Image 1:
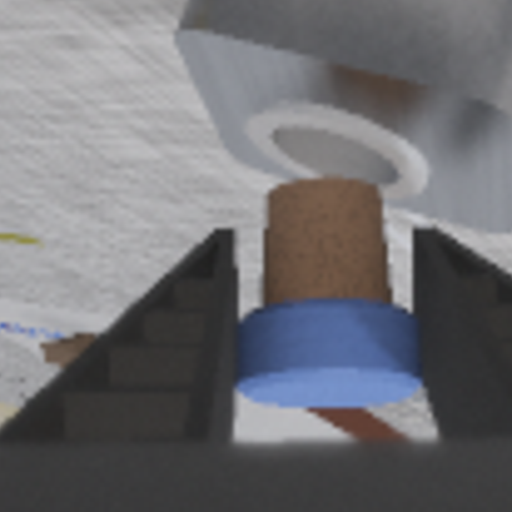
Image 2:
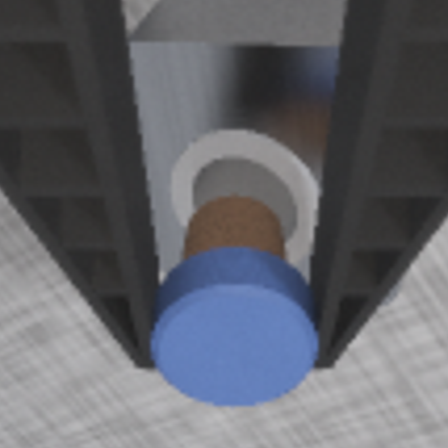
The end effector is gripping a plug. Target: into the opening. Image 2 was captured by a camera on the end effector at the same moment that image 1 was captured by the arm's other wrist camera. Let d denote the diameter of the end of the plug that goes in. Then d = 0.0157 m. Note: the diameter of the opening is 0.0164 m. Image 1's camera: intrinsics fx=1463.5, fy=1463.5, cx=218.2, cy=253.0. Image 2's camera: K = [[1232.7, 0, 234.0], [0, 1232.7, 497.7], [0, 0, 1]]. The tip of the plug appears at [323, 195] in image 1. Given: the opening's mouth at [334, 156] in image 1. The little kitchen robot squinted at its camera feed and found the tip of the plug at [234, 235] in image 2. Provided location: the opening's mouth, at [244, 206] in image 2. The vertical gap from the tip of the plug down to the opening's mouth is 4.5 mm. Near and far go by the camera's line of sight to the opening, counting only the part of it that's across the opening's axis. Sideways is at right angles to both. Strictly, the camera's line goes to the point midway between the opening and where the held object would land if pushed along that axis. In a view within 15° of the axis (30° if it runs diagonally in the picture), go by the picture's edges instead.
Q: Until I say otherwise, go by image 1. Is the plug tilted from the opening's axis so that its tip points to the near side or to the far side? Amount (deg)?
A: far side, 1°

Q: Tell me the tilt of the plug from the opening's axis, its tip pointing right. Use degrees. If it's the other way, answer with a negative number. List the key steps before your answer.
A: Tip at [323, 195]
20 mm back along its center line: [328, 355]
If it were straight, that would be at [270, 345]
The difference has a component of 57.8 px right
At about 8.4 px/mm, that's 57.8 / 8.4 = 6.9 mm
Its back end leans asin(6.9 / 20) = 20° that way, so its tip points left
Answer: -20
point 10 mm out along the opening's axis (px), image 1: [308, 230]
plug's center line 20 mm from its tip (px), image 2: [234, 329]
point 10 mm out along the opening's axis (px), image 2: [219, 246]
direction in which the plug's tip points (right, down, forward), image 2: [0.00, -0.76, 0.65]
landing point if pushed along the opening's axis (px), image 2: [244, 218]
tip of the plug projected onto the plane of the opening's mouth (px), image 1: [335, 162]
